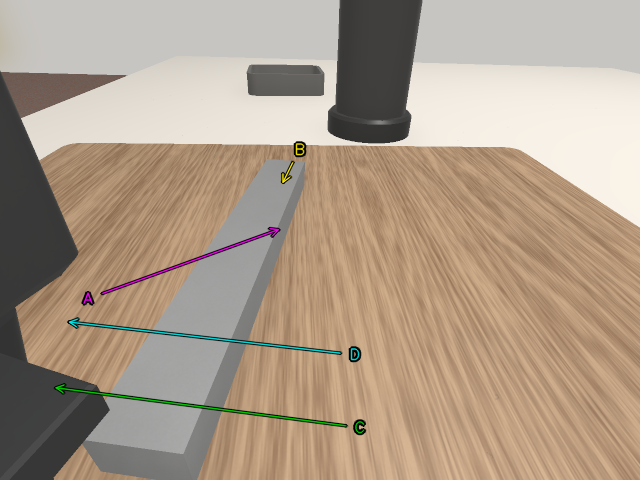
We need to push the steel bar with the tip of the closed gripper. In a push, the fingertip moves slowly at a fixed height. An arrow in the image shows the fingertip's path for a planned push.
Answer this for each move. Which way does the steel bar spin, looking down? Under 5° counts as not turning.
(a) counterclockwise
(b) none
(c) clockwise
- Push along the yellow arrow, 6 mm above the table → b
